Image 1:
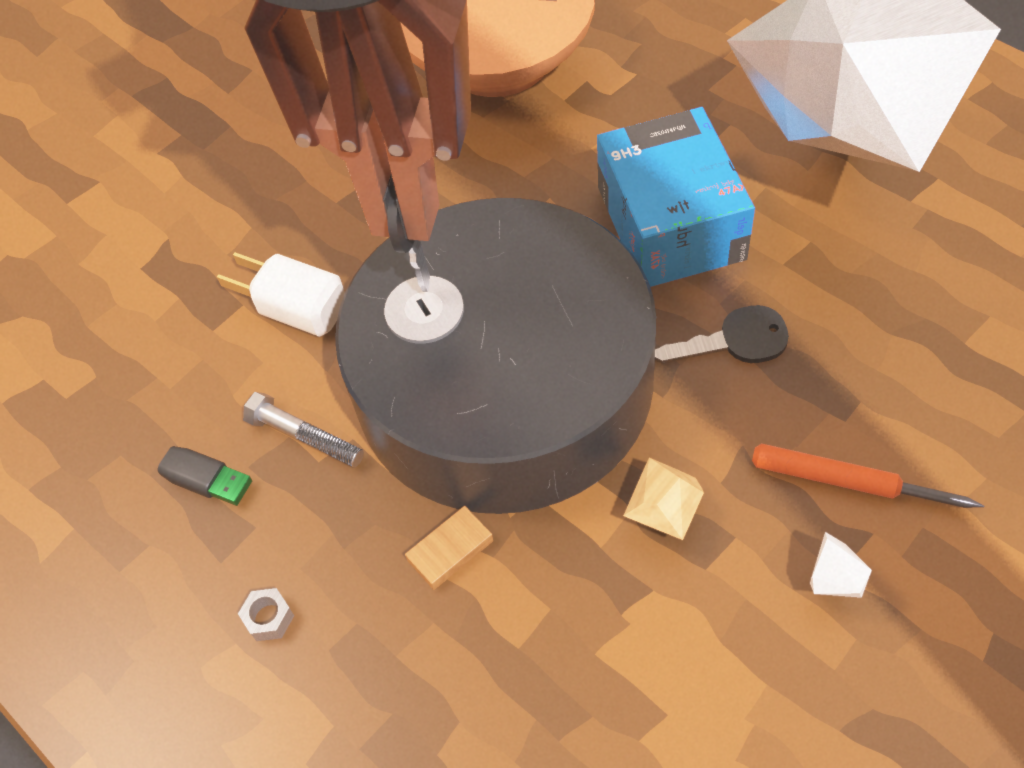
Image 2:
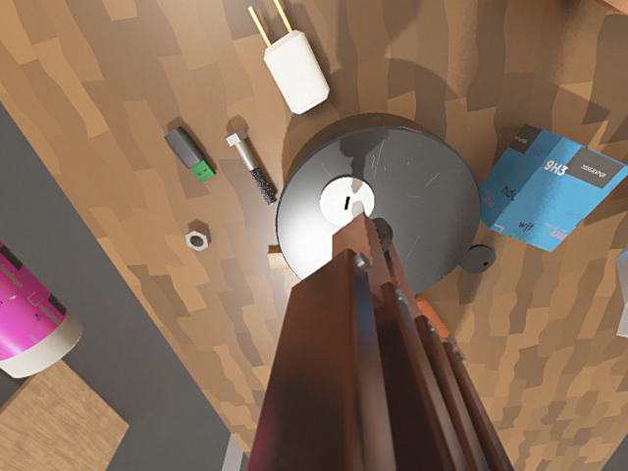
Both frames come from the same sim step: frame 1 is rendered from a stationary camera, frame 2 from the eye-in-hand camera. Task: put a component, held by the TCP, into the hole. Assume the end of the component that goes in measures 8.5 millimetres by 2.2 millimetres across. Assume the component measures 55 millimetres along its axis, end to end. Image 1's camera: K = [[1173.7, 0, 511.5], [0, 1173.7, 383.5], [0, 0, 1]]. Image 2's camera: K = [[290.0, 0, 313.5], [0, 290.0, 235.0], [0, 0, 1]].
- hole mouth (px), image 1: [423, 307]
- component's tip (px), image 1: [425, 289]
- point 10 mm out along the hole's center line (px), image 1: [419, 291]
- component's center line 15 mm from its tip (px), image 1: [418, 263]
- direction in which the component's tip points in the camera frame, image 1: [0.11, 0.55, 0.83]
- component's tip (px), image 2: [354, 204]
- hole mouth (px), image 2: [347, 203]
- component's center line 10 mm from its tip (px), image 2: [356, 211]
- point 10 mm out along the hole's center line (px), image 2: [348, 211]
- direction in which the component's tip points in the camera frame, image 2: [0.04, -0.48, 0.87]
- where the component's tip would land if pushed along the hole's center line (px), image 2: [353, 199]
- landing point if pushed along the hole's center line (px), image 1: [428, 298]

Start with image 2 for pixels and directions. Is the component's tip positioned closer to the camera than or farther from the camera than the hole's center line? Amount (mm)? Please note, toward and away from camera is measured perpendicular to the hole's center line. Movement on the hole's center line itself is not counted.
1.6 mm closer

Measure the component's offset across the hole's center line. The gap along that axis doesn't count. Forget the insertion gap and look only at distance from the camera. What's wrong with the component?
Too close to the camera.

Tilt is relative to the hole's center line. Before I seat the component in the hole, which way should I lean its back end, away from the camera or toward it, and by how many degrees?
Away from the camera, by 2.7 degrees.

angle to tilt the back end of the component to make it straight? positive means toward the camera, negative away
-2.7°

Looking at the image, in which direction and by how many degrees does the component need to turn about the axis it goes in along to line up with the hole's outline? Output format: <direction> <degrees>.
counterclockwise 39.6

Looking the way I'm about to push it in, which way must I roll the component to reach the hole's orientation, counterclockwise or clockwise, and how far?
Counterclockwise, 39.6°.

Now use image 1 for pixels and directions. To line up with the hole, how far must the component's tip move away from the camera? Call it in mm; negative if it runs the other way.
-3.6

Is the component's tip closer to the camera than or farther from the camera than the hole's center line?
farther
